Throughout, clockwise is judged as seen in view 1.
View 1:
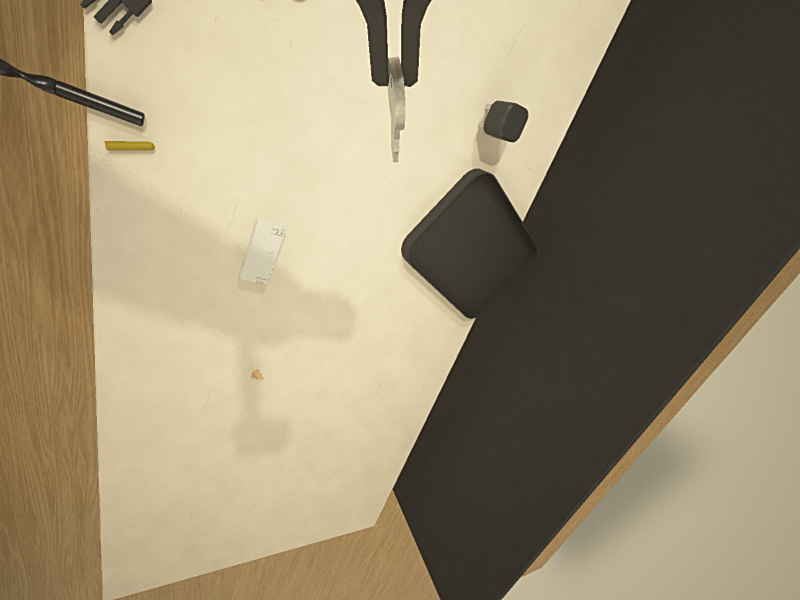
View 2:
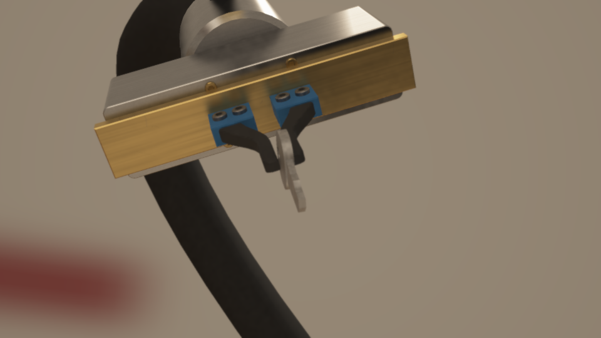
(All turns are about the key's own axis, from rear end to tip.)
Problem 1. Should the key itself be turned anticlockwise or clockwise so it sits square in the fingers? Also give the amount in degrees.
clockwise, 9°

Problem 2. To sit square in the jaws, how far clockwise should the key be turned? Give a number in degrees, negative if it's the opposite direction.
9

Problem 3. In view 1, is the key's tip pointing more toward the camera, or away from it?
away
